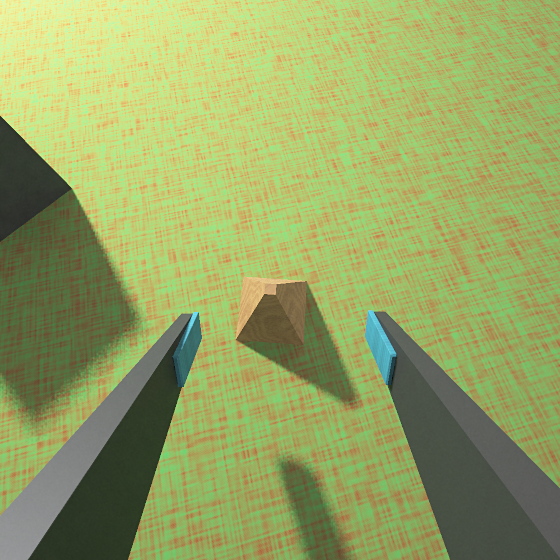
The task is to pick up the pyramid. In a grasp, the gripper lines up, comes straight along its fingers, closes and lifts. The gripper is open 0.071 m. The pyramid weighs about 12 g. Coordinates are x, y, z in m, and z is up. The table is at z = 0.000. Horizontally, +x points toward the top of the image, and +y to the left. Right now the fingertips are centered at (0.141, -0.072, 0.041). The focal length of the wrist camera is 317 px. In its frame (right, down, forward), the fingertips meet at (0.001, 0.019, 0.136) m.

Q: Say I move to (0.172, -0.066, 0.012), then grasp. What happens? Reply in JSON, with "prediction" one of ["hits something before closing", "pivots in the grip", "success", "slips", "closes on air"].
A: {"prediction": "success"}

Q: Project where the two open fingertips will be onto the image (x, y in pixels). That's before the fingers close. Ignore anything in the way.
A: (207, 280) and (337, 279)
